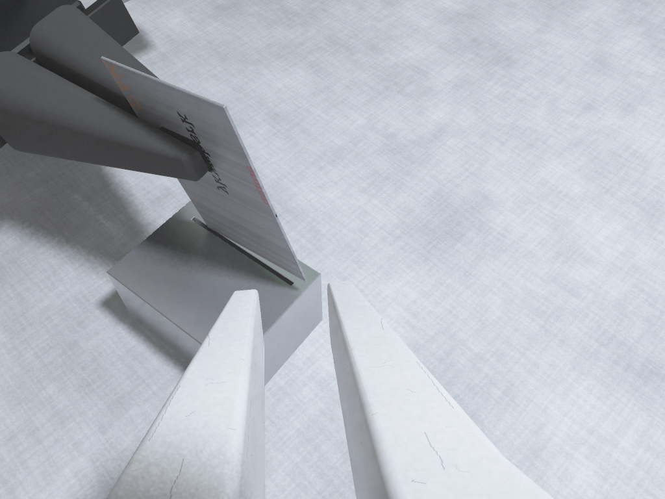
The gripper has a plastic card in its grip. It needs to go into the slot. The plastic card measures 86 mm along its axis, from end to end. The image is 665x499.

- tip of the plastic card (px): (254, 252)
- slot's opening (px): (240, 249)
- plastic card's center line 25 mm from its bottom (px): (233, 213)
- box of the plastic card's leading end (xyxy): [210, 227, 304, 280]
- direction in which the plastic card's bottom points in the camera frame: [0.21, 0.57, 0.80]
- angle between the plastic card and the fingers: 90.0 degrees
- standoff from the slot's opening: 4.6 mm
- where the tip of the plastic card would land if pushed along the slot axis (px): (256, 258)
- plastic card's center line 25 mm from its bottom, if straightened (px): (247, 212)
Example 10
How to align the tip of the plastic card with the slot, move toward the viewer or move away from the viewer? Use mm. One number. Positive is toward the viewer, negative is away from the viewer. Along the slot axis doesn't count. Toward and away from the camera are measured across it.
-6.1
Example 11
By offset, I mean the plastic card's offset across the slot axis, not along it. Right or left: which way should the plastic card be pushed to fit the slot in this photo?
It should be pushed to the left.
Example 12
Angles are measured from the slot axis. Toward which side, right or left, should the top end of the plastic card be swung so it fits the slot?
right
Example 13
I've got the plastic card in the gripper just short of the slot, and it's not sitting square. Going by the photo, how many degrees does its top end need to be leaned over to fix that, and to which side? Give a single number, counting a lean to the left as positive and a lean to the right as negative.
-11.6°
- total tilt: 12.0 degrees
